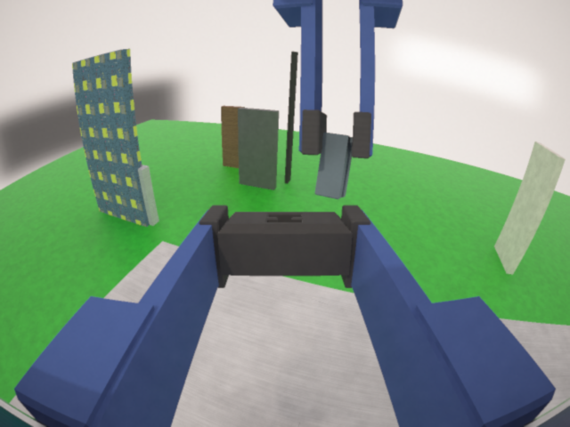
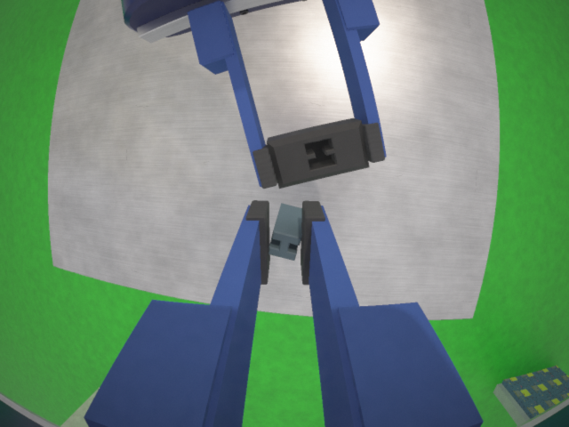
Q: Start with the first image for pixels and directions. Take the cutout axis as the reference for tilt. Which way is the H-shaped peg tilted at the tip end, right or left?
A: Left

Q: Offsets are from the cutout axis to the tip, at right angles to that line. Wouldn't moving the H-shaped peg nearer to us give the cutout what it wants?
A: Yes

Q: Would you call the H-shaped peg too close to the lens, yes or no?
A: No

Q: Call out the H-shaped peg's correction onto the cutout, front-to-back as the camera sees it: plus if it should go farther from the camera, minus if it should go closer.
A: -25 mm

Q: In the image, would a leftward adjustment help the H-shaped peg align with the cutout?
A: Yes
